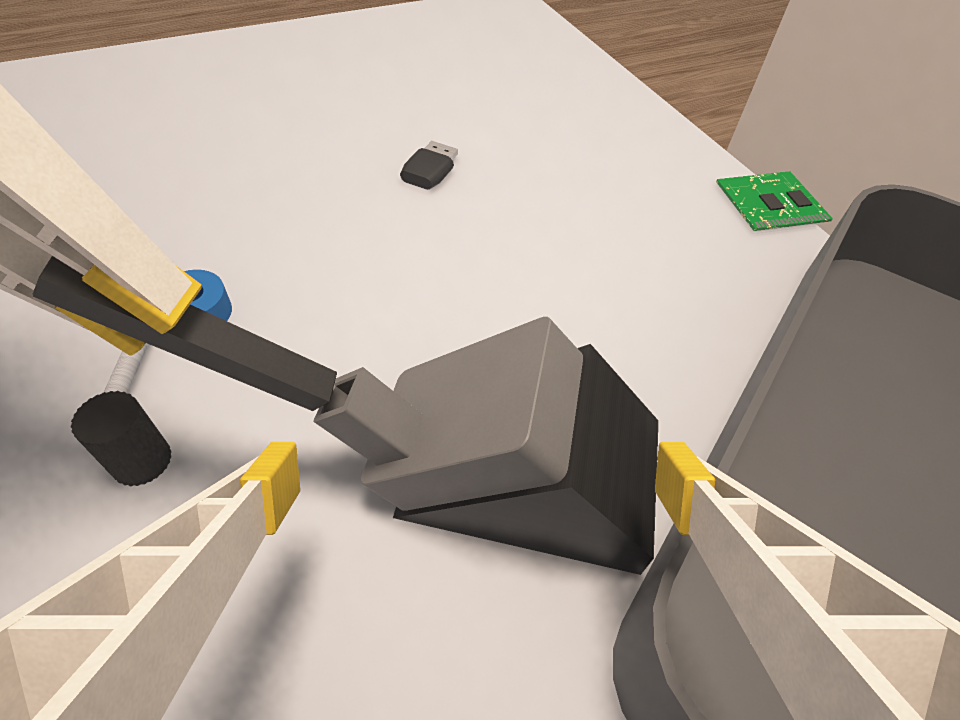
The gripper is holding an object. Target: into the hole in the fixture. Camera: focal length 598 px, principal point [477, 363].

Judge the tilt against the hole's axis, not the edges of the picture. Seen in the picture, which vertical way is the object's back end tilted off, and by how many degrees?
Down, 12.0°

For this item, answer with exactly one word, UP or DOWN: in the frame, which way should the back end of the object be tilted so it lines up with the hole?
UP

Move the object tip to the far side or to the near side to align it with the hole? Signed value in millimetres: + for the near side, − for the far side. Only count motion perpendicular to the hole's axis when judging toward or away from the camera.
2.2

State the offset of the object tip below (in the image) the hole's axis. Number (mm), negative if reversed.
1.4

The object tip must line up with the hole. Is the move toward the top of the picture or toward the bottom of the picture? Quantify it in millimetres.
Up, 1.4 mm

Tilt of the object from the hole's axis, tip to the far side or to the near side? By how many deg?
Near side, 1.4°

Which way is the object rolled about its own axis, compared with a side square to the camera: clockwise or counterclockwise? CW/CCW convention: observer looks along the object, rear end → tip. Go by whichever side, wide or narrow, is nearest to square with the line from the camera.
Counterclockwise

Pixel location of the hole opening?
[338, 394]

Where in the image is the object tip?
[325, 392]

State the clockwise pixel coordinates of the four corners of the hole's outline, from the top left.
[334, 385], [355, 376], [343, 404], [321, 412]

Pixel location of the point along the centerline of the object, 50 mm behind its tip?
[118, 302]

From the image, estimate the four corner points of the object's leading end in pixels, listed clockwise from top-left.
[321, 382], [338, 372], [330, 402], [313, 411]

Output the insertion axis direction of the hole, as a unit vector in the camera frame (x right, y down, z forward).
[0.63, 0.58, 0.52]

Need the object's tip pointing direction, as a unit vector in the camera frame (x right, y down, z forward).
[0.75, 0.41, 0.52]

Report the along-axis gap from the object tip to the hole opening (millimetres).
2.2 mm

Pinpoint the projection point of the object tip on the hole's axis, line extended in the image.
[331, 389]

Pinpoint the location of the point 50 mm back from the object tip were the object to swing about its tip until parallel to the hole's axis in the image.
[147, 261]

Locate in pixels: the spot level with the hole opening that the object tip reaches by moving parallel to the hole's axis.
[332, 396]
